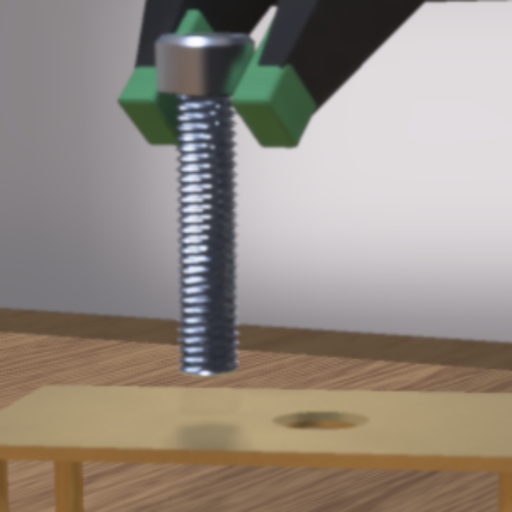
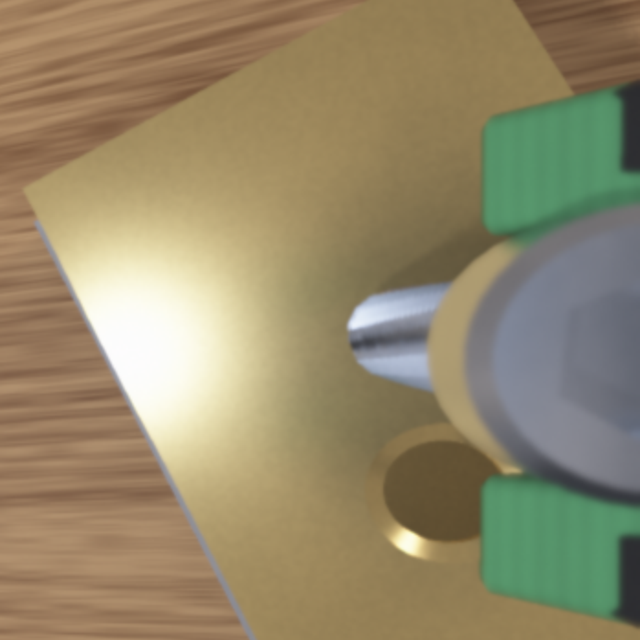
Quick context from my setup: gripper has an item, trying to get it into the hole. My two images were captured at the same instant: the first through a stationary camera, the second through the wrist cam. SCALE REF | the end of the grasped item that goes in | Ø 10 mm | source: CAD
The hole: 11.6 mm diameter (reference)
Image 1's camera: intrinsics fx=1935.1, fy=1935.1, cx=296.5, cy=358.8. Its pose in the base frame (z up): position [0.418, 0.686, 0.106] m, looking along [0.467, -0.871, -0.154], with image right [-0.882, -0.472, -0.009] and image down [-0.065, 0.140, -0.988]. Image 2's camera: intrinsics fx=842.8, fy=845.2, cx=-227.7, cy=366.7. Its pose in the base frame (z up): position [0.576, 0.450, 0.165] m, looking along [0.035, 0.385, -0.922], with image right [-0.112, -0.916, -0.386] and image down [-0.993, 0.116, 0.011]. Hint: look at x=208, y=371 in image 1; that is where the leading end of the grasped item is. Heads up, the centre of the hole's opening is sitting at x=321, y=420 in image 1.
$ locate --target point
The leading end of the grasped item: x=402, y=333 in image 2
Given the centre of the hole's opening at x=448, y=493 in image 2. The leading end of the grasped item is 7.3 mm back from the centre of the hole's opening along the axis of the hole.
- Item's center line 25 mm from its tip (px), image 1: x=207, y=216
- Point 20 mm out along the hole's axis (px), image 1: x=320, y=295
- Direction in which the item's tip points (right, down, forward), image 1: [0.00, 0.98, 0.22]
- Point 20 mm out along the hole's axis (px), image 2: x=527, y=526
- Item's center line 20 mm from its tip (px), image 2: x=460, y=339
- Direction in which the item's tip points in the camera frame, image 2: [0.43, -0.06, 0.90]
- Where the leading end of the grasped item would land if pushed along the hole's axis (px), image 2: x=383, y=335
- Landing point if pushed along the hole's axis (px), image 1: x=209, y=415

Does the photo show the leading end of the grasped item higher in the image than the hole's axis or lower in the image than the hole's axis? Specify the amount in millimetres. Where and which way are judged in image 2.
Higher, 17.6 mm

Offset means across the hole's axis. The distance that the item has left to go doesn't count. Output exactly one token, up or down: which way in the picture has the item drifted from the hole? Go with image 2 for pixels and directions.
up

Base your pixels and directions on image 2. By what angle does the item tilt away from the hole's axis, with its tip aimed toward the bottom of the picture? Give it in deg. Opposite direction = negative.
-2.7

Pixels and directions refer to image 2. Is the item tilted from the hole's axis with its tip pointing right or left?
Right

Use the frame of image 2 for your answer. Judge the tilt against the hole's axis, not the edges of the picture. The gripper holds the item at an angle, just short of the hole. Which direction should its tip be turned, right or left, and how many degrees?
Left, 2.7 degrees
